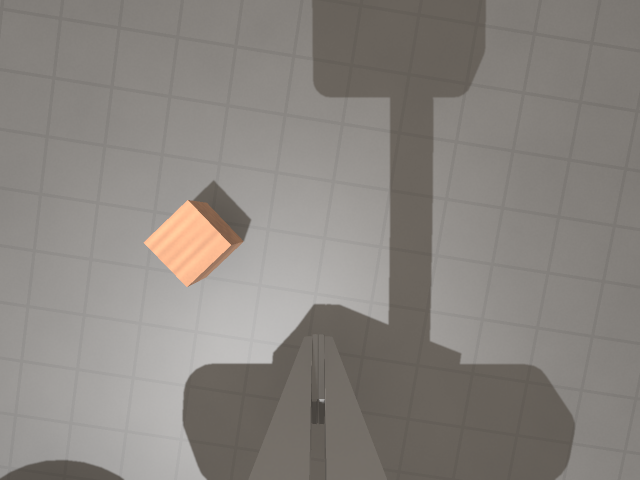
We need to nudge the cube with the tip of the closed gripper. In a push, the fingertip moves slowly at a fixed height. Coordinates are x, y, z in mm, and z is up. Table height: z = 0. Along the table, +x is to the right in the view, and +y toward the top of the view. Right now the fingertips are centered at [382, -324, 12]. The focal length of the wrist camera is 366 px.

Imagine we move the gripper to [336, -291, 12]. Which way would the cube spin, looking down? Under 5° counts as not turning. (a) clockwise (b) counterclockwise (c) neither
a

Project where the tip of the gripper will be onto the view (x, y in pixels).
[187, 253]

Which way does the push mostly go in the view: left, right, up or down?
left
